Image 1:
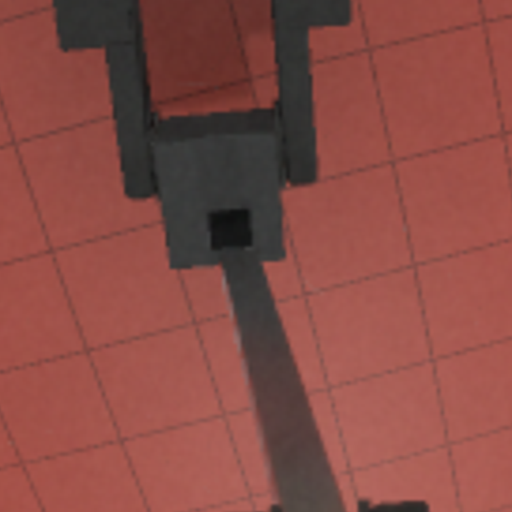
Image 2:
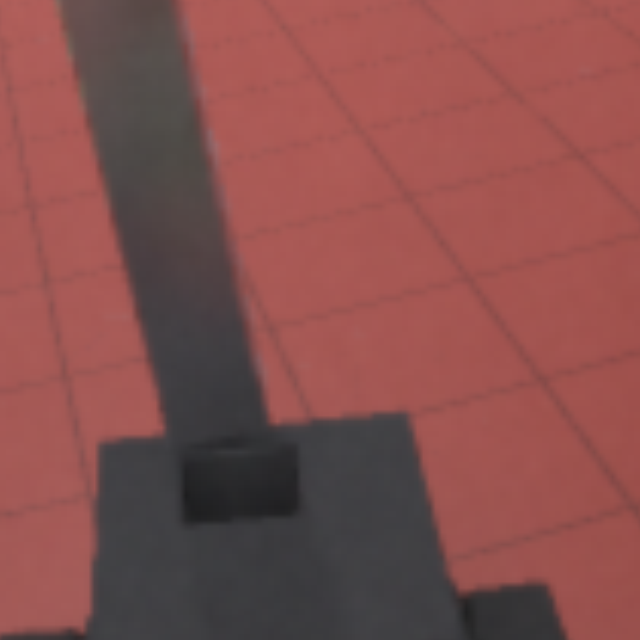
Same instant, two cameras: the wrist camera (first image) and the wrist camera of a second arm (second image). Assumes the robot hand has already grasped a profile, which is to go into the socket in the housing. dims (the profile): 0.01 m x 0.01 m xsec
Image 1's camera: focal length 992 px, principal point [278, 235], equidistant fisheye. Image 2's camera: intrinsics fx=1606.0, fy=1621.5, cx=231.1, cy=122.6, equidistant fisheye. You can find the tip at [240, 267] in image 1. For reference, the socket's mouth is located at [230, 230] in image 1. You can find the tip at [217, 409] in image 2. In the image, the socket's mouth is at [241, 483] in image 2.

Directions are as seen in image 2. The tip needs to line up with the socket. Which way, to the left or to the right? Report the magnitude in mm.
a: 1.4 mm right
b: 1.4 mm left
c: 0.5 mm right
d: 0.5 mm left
a
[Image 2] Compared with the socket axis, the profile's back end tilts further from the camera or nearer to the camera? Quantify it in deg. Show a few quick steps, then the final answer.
Tip at [217, 409]
30 mm back along its center line: [152, 131]
If it were straight, that would be at [187, 122]
The difference has a component of 3.2 px nearer to the camera
At about 4.34 px/mm, that's 3.2 / 4.34 = 0.7 mm
Its back end leans asin(0.7 / 30) = 1° that way, so its tip points further from the camera
=> 1° nearer
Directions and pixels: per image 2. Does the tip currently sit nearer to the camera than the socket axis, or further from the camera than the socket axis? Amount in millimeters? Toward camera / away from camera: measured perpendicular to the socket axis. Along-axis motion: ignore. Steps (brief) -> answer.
Image 2: tip at [217, 409], socket at [241, 483]
Image 1: tip at [240, 267], socket at [230, 230]
Let g be the gap along the axis, d the offset away from image 2's camera, and s the offset to the right in image 2
s ≈ -1.4 mm
In image 2 it looks 7.4 mm out along the axis: 0.82 g + 0.58 d = 7.4
In image 1 it looks 9.7 mm out along the axis: 0.37 g + 0.92 d + 0.14 s = 9.7
Solving: g = 2.0 mm, d = 10.0 mm
=> 10.0 mm further
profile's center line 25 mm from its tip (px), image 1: [251, 306]
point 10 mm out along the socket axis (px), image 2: [231, 392]
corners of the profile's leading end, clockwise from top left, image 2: [167, 390], [265, 371], [271, 429], [168, 448]
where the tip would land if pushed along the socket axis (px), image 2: [219, 426]
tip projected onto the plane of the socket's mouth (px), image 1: [240, 264]
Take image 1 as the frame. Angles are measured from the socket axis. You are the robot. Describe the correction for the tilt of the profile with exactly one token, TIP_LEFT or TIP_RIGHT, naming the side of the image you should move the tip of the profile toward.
TIP_RIGHT
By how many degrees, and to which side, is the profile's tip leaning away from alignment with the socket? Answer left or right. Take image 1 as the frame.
6 degrees, left
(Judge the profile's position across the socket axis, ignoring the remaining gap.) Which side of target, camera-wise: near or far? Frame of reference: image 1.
Far.
